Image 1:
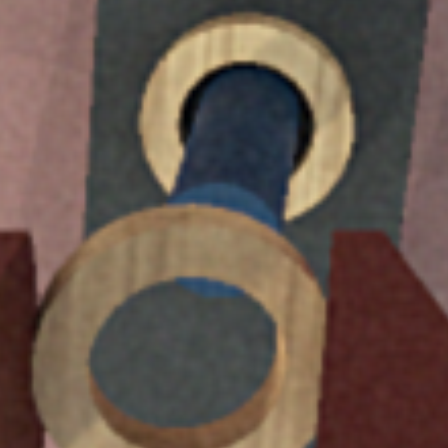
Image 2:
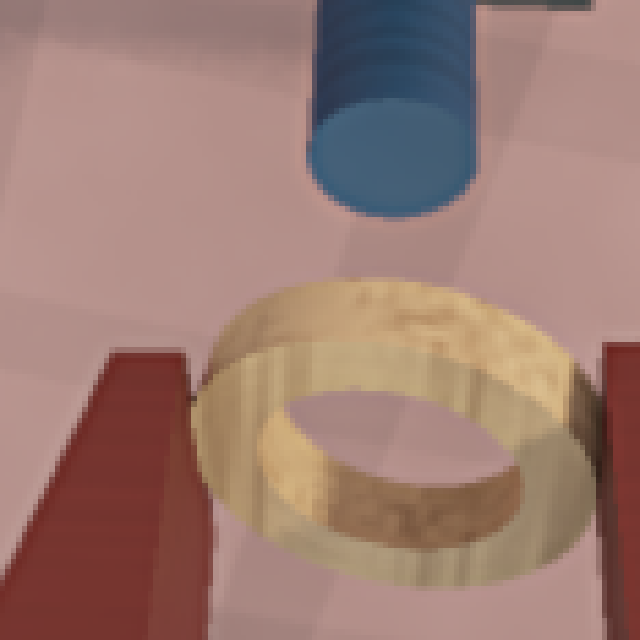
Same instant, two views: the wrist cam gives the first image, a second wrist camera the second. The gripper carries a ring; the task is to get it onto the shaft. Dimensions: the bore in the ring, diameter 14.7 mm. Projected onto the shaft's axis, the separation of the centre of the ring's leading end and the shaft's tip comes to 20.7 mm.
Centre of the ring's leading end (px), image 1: (182, 342)
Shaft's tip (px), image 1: (218, 241)
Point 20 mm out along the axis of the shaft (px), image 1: (196, 335)
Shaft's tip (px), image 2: (393, 160)
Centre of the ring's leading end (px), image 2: (406, 407)
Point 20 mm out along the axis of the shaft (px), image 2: (389, 401)
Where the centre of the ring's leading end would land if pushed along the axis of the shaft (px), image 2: (408, 157)
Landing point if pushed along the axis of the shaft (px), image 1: (208, 244)

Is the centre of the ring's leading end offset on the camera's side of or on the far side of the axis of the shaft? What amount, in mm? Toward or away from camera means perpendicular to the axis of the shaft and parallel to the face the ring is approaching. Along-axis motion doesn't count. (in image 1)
0 mm

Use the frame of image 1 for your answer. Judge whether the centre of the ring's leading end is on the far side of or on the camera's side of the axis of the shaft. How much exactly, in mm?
0 mm

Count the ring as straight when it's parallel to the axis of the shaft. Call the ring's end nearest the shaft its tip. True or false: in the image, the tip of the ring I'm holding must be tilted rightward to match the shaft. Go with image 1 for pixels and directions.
True

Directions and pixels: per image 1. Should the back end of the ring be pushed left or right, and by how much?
Left, 10°
